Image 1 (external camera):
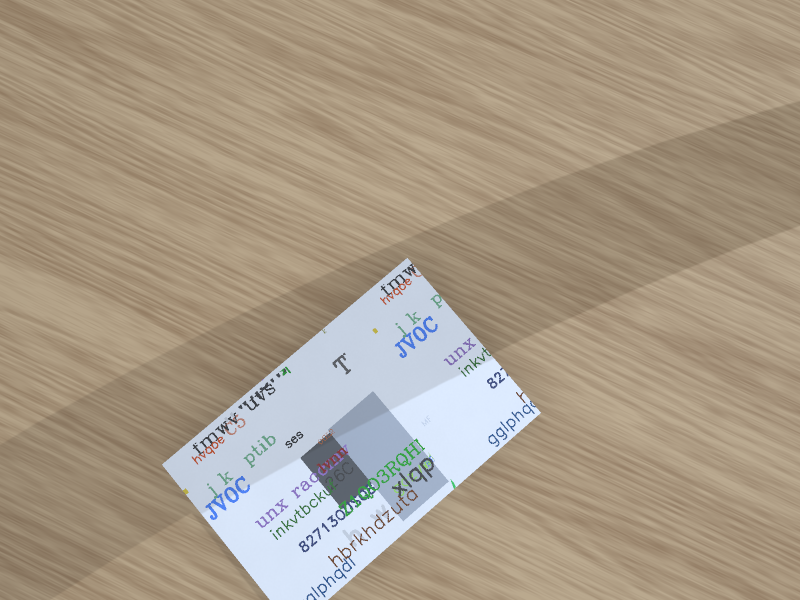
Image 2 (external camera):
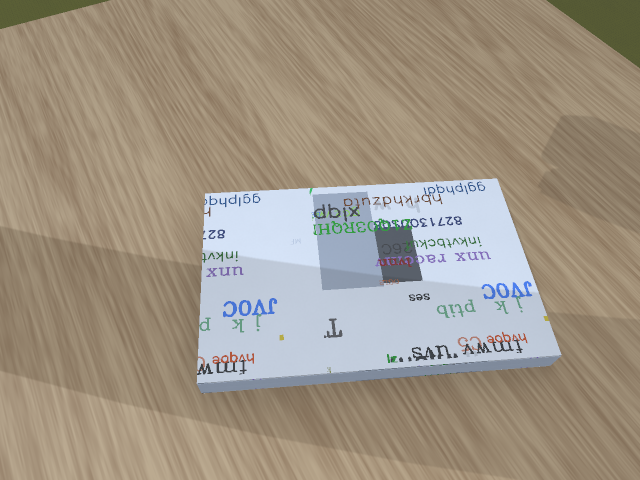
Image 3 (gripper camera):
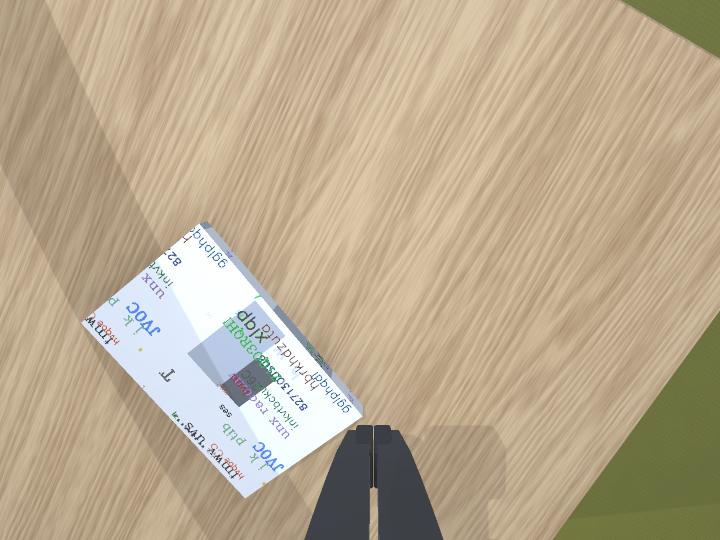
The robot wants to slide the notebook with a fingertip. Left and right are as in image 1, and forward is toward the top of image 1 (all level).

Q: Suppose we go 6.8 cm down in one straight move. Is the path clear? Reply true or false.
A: true
